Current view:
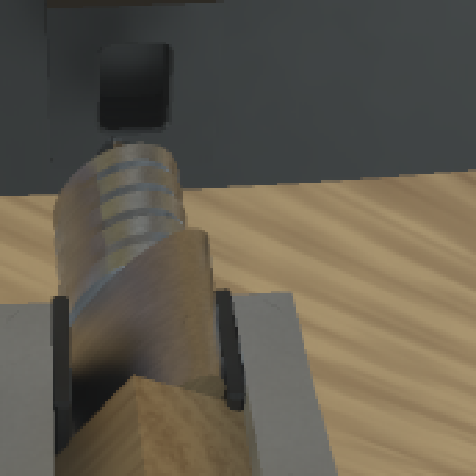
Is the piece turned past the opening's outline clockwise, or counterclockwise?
clockwise

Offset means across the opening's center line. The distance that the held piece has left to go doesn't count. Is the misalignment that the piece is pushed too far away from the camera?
Yes

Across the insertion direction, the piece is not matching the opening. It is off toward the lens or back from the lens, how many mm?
Back from the lens, 4.1 mm.

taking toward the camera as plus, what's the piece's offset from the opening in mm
-4.1 mm

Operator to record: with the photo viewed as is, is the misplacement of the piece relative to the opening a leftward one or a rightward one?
Leftward

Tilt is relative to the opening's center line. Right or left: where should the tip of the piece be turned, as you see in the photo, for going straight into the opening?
right

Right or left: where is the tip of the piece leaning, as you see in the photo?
left

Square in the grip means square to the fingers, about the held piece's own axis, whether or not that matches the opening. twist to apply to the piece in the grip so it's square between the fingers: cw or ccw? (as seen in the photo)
ccw

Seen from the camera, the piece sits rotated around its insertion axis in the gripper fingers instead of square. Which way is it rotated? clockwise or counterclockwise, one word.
clockwise
